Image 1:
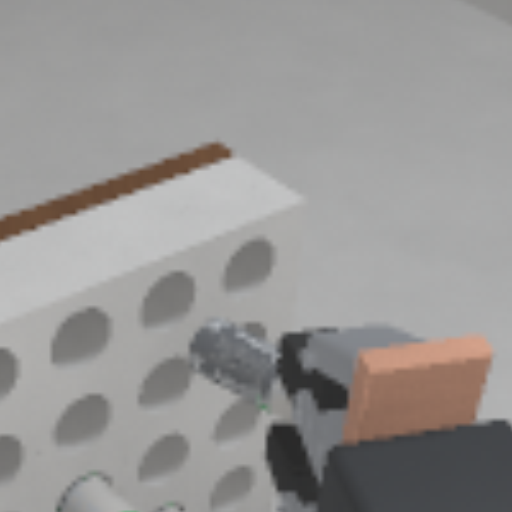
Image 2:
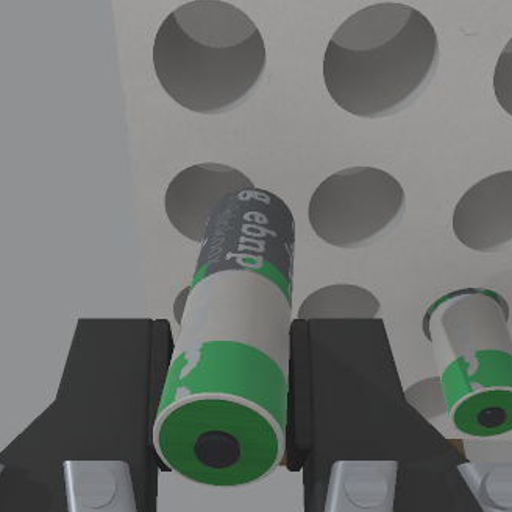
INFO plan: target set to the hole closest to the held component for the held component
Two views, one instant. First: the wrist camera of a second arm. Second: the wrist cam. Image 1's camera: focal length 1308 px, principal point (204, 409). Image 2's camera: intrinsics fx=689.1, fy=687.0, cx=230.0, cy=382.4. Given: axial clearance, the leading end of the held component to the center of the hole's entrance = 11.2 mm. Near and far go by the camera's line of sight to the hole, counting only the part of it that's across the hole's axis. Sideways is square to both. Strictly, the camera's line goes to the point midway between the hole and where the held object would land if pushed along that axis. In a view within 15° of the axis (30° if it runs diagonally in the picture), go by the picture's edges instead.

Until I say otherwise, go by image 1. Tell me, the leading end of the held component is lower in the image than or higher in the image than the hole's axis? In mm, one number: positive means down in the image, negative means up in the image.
2
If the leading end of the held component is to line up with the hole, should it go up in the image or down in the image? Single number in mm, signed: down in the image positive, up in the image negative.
-2
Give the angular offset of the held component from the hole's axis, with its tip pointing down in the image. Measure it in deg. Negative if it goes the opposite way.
8
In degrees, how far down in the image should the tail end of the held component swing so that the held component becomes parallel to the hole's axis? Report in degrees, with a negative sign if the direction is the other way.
8
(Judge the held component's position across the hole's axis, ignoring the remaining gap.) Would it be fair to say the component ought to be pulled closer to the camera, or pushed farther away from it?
pulled
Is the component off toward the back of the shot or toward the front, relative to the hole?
Toward the back
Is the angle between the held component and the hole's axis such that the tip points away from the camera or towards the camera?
Towards
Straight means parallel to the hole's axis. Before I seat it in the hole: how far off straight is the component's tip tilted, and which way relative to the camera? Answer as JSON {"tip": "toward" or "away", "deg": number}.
{"tip": "toward", "deg": 3}
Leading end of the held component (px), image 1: (207, 344)
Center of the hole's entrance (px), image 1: (168, 303)
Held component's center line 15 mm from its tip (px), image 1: (254, 369)
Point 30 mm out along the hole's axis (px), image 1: (249, 365)
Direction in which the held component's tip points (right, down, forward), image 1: [-0.73, -0.42, 0.53]
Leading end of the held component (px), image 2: (251, 228)
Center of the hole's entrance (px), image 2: (212, 205)
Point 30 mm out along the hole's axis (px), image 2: (200, 321)
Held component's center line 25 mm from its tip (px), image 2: (237, 314)
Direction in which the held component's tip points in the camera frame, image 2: [0.09, -0.64, 0.76]
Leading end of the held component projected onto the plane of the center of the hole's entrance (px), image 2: (252, 190)
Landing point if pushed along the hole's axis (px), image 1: (178, 321)
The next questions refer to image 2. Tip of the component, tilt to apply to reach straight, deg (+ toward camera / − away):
8°
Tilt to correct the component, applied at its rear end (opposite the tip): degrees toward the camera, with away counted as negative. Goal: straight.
-8°
